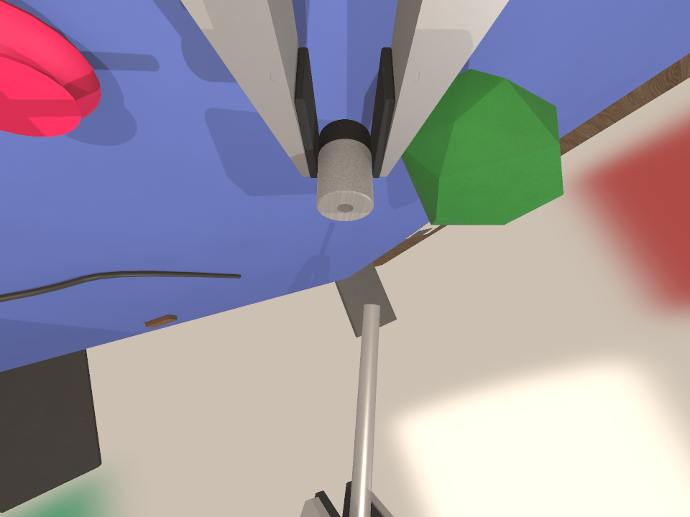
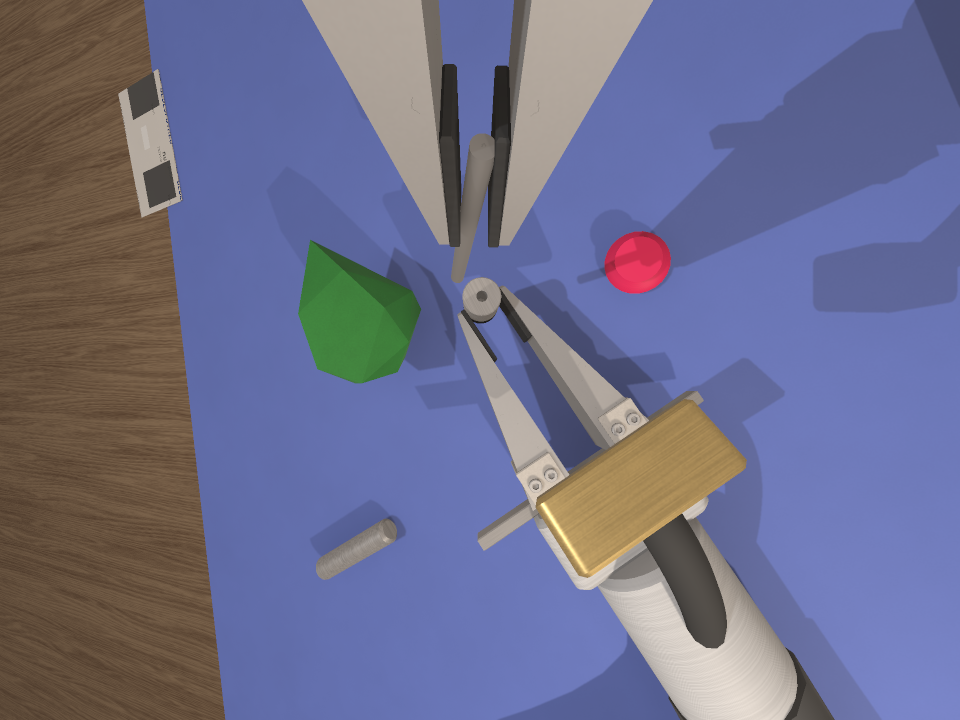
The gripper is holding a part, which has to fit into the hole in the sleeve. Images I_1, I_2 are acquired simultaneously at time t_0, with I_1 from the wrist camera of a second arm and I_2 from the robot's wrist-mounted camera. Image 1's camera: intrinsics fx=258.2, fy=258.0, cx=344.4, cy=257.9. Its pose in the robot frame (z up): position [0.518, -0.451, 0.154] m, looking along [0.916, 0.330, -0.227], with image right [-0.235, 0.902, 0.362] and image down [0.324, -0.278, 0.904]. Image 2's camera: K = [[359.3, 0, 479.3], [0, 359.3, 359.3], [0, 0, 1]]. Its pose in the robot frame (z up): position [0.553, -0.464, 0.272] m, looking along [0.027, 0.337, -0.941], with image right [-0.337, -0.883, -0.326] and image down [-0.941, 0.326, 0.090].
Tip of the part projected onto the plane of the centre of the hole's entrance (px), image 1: (368,218)

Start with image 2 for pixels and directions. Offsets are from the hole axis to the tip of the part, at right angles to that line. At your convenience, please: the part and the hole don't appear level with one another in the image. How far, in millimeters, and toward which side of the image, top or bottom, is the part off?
Toward the top, 1 mm

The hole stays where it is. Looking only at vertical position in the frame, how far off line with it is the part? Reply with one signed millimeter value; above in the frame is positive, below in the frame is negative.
+1 mm

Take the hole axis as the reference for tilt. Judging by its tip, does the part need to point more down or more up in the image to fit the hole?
up

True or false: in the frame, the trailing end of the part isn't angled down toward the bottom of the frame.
True
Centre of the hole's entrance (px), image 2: (481,296)
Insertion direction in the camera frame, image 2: [-0.02, 0.04, 1.00]
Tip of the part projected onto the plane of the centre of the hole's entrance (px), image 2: (460,293)
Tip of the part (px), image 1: (371,305)

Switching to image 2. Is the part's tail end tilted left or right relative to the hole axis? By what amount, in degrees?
6 deg right

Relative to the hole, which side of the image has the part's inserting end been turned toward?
Left
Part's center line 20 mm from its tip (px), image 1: (367,384)
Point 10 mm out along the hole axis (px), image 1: (345,239)
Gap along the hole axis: 28 mm

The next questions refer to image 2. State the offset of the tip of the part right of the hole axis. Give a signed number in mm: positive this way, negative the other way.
-9
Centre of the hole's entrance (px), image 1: (345,208)
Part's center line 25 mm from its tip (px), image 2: (462,250)
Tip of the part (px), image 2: (457,276)
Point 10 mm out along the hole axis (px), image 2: (482,290)

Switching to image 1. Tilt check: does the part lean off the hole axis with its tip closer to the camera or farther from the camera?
Farther
